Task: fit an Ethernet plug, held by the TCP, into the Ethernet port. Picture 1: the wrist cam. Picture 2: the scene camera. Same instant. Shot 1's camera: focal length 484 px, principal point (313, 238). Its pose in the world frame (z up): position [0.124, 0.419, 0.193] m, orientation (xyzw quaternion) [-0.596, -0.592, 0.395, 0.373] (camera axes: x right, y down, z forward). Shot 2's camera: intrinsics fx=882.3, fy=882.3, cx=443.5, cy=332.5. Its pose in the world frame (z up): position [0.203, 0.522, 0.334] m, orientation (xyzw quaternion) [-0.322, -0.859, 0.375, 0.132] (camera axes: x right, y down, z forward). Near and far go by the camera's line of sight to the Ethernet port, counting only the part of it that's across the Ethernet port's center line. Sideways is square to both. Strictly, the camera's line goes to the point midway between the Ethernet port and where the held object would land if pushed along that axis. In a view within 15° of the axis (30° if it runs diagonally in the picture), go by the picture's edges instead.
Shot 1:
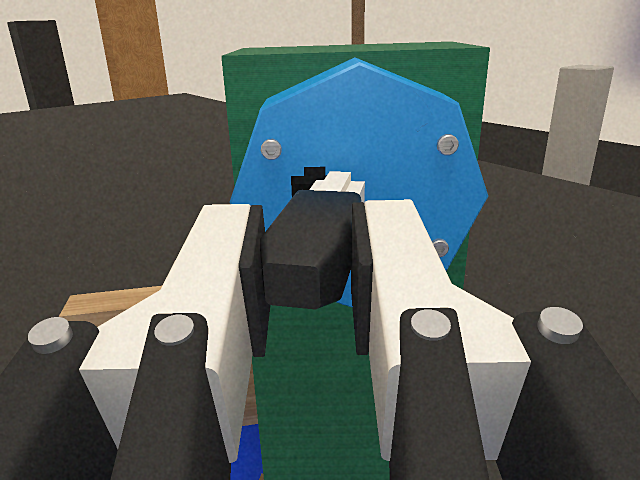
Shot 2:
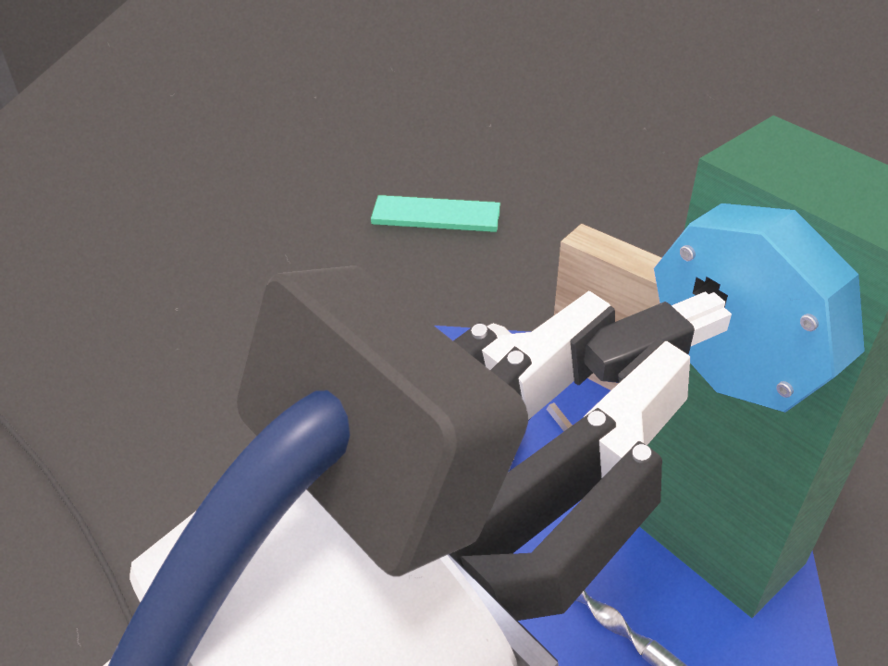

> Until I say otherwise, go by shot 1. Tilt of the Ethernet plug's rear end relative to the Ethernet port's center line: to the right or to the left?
Left
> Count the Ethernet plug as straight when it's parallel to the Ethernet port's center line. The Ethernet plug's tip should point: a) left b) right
a
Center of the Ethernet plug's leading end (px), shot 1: (340, 193)
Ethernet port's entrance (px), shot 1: (315, 188)
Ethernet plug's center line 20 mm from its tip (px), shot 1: (323, 225)
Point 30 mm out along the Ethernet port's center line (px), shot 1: (313, 237)
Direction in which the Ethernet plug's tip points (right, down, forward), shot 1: [0.22, -0.41, 0.89]
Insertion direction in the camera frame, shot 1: [0.01, -0.41, 0.91]
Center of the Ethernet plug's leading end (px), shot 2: (716, 310)
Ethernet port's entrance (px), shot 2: (709, 294)
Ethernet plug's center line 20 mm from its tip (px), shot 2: (664, 333)
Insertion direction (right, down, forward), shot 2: [0.76, -0.46, 0.47]
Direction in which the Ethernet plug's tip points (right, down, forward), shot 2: [0.88, -0.34, 0.34]
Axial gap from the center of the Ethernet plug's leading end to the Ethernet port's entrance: 4.9 mm
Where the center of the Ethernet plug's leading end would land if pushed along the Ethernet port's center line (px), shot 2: (726, 303)
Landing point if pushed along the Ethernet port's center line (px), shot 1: (339, 187)
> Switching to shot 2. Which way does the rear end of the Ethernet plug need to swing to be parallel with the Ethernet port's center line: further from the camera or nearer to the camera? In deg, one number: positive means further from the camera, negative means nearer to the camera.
-6
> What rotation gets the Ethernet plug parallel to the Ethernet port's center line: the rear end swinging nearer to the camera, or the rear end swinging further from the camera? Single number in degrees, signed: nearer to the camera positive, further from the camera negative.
6
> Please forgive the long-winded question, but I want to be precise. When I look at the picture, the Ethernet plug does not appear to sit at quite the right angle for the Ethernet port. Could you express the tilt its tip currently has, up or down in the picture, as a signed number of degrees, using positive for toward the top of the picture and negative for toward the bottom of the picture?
-11°
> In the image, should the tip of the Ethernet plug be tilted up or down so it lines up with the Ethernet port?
up
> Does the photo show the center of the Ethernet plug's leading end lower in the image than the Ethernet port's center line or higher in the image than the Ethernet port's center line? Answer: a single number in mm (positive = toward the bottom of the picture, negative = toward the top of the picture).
5.3
